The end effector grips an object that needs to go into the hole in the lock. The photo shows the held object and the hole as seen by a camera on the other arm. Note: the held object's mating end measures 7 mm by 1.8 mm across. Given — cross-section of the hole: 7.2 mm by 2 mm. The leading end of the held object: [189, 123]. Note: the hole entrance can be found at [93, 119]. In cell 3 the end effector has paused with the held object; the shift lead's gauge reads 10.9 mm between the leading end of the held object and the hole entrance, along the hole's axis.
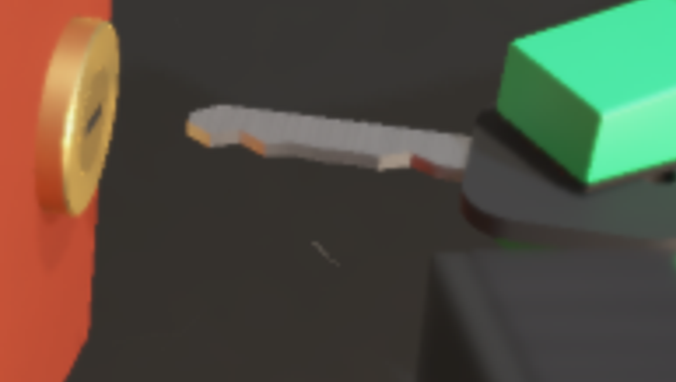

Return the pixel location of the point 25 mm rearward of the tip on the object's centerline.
[405, 151]
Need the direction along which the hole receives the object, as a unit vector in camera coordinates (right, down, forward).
[-0.94, -0.16, 0.30]
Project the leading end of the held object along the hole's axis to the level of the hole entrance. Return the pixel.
[100, 108]
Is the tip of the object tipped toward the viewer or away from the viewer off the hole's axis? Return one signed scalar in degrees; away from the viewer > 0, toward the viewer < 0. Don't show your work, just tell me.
1
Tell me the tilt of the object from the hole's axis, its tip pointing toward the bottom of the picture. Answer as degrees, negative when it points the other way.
2
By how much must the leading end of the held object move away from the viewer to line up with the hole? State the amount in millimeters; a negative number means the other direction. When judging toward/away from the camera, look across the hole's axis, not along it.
-3
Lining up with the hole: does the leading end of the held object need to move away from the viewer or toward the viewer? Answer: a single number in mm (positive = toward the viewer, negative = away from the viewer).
3
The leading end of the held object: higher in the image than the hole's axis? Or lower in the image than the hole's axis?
Higher
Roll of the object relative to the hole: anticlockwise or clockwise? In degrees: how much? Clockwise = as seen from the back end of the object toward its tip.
Unclear from this view: somewhere between 6° clockwise and 22° anticlockwise. A closer look or another angle would help.
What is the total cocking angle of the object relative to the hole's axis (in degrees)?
2°
